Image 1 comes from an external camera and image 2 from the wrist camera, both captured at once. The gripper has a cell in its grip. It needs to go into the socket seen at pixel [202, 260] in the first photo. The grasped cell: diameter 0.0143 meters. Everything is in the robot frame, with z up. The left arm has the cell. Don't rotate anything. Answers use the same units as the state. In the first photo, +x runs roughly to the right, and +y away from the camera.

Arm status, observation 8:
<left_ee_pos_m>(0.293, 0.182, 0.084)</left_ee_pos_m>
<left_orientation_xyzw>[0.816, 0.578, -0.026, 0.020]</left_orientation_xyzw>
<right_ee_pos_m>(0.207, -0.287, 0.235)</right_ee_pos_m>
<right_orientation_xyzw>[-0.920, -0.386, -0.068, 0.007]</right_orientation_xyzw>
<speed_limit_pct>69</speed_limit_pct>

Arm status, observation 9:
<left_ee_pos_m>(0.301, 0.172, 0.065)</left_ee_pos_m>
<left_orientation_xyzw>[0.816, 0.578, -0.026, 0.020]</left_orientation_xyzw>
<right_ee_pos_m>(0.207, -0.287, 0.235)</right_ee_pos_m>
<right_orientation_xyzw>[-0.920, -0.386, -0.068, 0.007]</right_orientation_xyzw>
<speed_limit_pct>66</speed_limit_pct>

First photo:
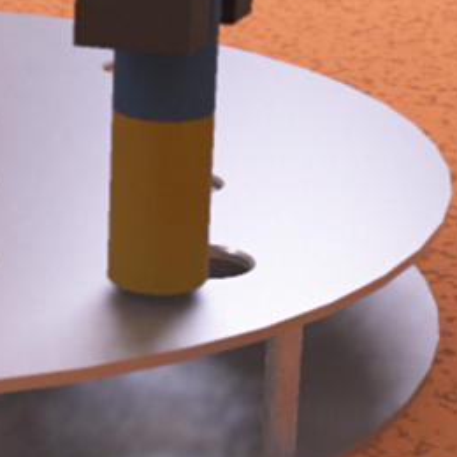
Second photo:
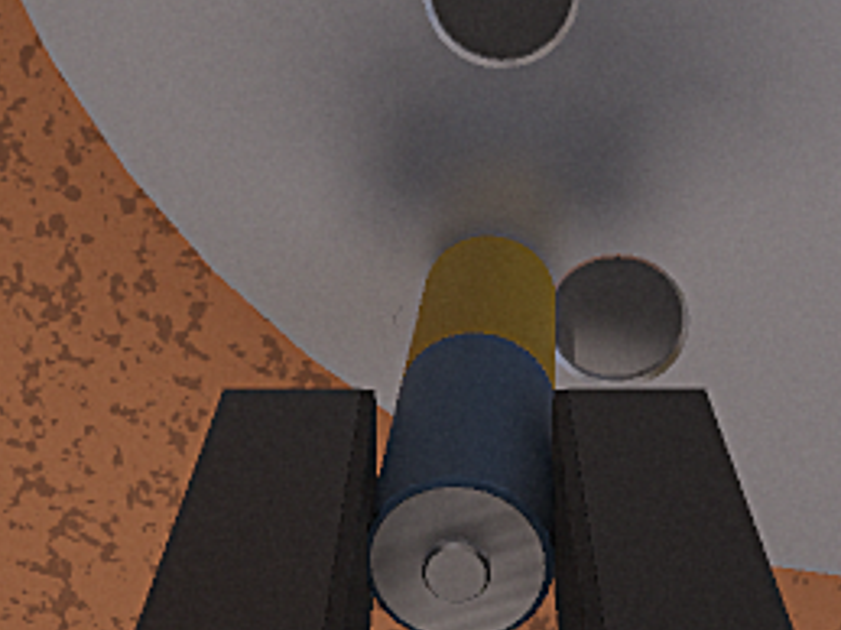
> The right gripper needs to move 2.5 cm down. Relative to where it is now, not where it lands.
(0.000, 0.000, -0.025)

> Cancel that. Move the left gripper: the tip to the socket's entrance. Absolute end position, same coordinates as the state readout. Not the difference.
(0.309, 0.184, 0.063)
